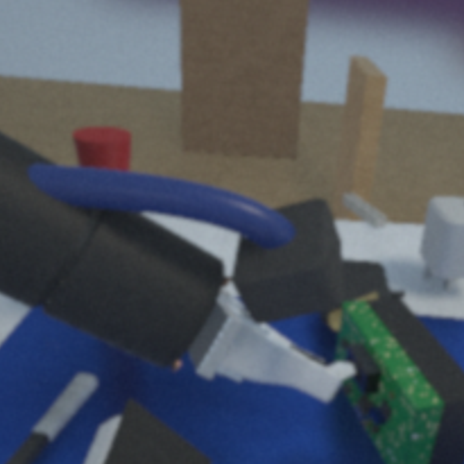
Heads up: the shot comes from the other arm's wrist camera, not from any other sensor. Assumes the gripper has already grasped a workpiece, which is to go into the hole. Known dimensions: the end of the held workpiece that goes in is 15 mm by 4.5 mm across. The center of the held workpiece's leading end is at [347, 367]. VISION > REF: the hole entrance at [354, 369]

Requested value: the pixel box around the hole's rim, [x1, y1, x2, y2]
[347, 355, 361, 384]
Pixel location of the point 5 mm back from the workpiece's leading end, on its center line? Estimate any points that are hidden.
[338, 371]
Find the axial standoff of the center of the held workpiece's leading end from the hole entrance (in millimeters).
3.2 mm
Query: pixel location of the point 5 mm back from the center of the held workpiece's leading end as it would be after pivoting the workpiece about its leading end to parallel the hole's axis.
[337, 368]
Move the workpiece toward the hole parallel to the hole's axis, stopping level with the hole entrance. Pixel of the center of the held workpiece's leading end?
[353, 366]
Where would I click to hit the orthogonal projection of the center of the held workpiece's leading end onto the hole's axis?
[348, 370]
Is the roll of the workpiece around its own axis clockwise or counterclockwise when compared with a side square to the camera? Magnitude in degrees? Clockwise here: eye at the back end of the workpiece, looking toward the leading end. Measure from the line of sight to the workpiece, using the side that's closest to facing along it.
Can't tell exactly from this view: probably between 38° clockwise and 5° clockwise. A closer look or another angle would help.
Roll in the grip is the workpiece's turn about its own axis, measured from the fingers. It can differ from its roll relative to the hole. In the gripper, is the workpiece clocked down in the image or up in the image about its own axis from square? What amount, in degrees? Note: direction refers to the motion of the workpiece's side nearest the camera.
Hard to tell from this view: probably between 37° up and 3° up. A closer look or another angle would help.
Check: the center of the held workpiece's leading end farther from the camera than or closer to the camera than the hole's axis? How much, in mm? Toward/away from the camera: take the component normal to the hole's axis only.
Can't tell exactly from this view: somewhere between 1.0 mm closer and 11.0 mm farther. A closer look or another angle would help.
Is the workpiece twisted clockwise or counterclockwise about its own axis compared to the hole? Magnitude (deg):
Unclear from this view: probably between 18° counterclockwise and 52° counterclockwise. I'd look again from closer, or from another side.
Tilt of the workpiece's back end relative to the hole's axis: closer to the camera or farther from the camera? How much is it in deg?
0°
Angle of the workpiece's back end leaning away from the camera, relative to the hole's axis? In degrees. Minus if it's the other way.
0
